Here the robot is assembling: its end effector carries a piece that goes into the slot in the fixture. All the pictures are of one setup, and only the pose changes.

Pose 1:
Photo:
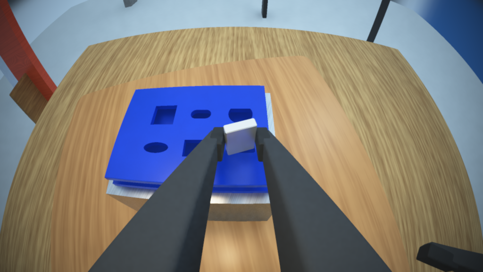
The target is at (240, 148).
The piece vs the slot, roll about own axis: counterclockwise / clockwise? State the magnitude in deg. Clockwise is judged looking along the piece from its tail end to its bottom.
17 deg counterclockwise

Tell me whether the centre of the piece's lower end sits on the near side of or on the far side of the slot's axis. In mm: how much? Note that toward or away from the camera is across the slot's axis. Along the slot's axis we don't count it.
0.2 mm to the near side

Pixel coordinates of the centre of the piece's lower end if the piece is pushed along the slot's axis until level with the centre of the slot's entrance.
(240, 148)

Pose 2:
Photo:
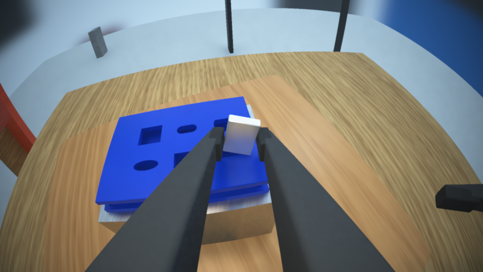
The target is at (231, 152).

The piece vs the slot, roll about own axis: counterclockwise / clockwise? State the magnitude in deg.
13 deg clockwise

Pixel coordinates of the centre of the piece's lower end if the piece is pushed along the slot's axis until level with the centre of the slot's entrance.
(237, 152)

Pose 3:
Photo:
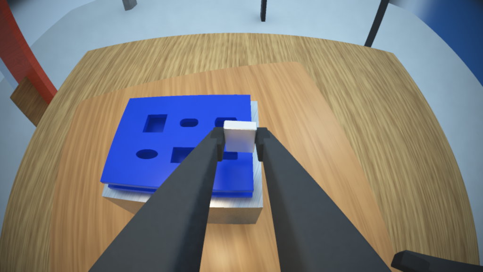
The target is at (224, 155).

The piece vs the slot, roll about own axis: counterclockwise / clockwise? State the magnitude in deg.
3 deg clockwise

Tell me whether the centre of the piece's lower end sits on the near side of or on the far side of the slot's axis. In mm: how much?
1.1 mm to the near side

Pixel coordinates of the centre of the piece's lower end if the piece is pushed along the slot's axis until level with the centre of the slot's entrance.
(240, 155)

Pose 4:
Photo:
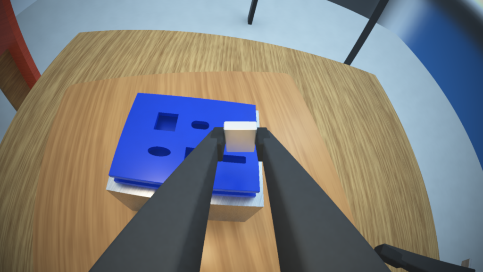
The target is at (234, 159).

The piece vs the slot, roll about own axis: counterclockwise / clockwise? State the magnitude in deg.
0 deg

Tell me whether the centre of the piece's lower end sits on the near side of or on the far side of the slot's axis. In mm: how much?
5.3 mm to the near side

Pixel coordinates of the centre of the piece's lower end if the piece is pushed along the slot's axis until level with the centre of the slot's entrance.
(233, 165)

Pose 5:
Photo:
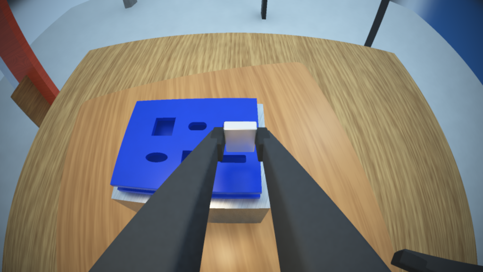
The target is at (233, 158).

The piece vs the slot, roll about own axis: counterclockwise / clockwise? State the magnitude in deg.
0 deg

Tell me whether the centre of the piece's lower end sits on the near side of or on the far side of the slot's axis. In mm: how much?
0.5 mm to the near side

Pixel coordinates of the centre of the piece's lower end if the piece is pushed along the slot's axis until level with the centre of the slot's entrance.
(240, 159)

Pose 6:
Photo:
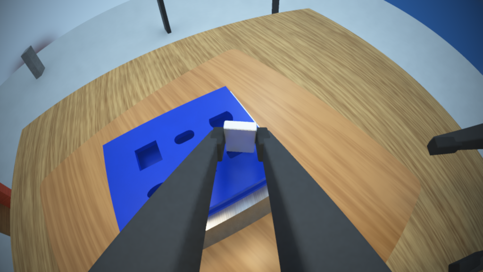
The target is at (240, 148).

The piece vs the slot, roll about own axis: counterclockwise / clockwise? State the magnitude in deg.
34 deg clockwise

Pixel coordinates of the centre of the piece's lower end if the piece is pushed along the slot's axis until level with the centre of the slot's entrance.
(240, 148)

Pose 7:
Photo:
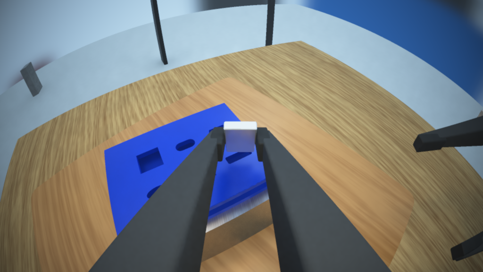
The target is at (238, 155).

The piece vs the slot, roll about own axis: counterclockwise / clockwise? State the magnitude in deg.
31 deg clockwise

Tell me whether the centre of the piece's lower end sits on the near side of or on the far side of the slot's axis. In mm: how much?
2.0 mm to the near side

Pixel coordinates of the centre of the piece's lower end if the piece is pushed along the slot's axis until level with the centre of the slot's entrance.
(240, 158)

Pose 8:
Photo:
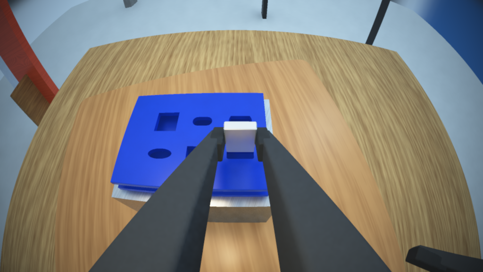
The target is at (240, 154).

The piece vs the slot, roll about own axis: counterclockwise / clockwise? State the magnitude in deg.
0 deg

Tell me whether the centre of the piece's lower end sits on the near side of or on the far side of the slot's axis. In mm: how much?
0.0 mm

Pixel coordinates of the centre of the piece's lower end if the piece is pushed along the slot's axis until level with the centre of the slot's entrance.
(240, 154)
